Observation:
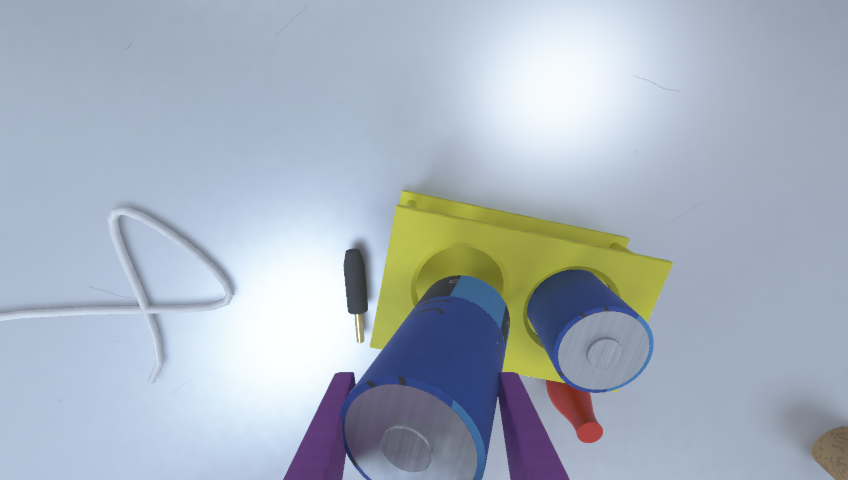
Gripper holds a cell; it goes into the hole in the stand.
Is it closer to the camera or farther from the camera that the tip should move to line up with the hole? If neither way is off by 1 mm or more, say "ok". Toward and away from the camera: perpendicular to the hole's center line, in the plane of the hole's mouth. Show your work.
Tip at [463, 317], hole at [460, 290]
Gap along the axis ≈ 14.1 mm
Pushed straight in, it lands at [460, 300]
Its miss has a component of 10.5 px farther from the camera
Scale that way ≈ 2.31 px/mm
Offset = 10.5 / 2.31 = 4.5 mm
So: Closer
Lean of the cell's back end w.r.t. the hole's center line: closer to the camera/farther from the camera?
Closer
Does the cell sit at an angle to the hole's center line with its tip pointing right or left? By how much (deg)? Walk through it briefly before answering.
Tip at [463, 317]
50 mm back along its center line: [422, 410]
If it were straight, that would be at [483, 421]
The difference has a component of 57.9 px left
At about 4.22 px/mm, that's 57.9 / 4.22 = 13.7 mm
Its back end leans asin(13.7 / 50) = 16° that way, so its tip points right
So: 16 degrees right
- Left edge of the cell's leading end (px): [421, 320]
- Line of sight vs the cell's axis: 29 degrees
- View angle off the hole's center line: 25 degrees
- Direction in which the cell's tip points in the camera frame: [0.29, -0.27, 0.92]
